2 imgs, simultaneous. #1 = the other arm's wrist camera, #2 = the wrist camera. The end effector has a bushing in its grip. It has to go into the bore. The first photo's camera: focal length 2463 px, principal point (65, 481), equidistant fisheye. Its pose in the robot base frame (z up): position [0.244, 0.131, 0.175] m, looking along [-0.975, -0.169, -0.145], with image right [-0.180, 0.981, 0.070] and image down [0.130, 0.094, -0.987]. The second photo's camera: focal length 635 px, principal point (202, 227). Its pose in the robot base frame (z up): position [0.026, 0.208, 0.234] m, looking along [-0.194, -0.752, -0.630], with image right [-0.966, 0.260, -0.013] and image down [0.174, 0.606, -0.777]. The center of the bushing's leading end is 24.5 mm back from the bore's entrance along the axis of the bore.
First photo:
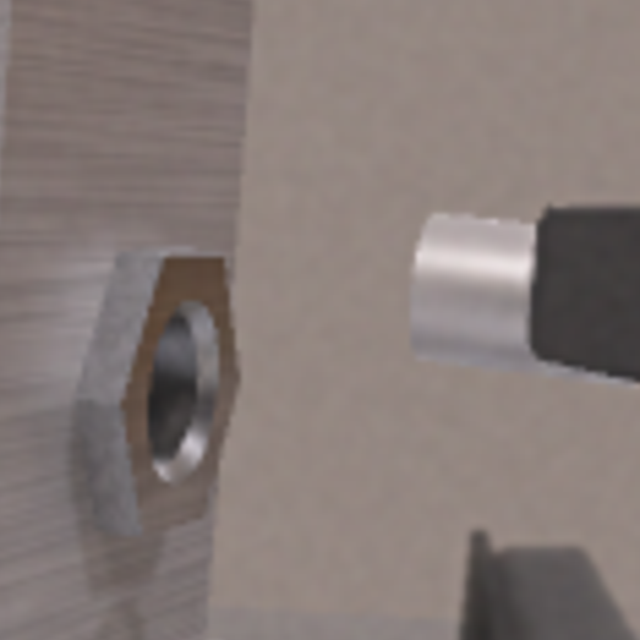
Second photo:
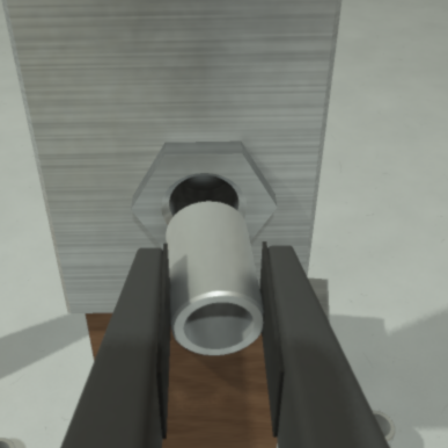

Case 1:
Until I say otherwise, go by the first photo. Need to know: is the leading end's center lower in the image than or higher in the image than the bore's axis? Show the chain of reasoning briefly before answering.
Leading end at (427, 286), bore at (184, 391)
Gap along the axis ≈ 24.5 mm
Pushed straight in, it lands at (195, 263)
Its miss has a component of 128.9 px up in the image
Scale that way ≈ 9.89 px/mm
Offset = 128.9 / 9.89 = 13.0 mm
=> Higher

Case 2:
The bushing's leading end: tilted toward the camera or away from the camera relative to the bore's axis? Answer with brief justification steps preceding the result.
If it were straight, the bushing would be seen about 74° from end-on
It's seen about 78° from end-on
Its tail end leans 78 - 74 = 4° away from the camera, so its leading end points toward the camera
=> Toward

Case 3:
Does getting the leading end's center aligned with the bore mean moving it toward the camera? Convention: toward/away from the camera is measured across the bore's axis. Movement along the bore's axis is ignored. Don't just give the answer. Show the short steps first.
The first photo: leading end at (427, 286), bore at (184, 391)
The second photo: leading end at (206, 233), bore at (204, 208)
Let g be the gap along the axis, d the offset away from the first photo's camera, and s the offset downward in the first photo
s ≈ -13.0 mm
In the first photo it looks 22.3 mm out along the axis: 0.93 g + 0.37 d + 0.01 s = 22.3
In the second photo it looks 0.4 mm across the axis (right is positive): 1.0 d - 0.09 s = 0.4
Solving: g = 24.4 mm, d = -0.8 mm
=> No
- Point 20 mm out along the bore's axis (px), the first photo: (371, 414)
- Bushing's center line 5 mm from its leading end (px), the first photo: (477, 292)
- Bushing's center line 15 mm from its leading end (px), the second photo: (214, 295)
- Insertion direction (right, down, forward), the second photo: [-0.01, -0.63, 0.78]
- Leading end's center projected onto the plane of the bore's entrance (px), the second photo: (204, 158)

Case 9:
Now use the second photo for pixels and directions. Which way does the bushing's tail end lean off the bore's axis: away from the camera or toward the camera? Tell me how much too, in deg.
Away, 1 deg
